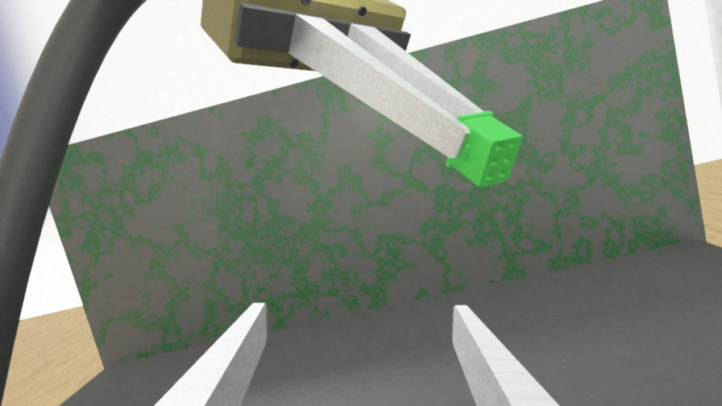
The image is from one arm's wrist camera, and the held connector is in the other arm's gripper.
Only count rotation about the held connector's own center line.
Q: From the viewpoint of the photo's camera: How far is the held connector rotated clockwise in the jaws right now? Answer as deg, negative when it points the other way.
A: -9.8

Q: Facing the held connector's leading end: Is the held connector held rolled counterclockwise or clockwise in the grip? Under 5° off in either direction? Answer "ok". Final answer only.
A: counterclockwise

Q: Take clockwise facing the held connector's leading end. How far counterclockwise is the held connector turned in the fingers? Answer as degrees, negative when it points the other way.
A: 9.8

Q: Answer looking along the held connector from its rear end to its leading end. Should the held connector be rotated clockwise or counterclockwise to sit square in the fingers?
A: counterclockwise
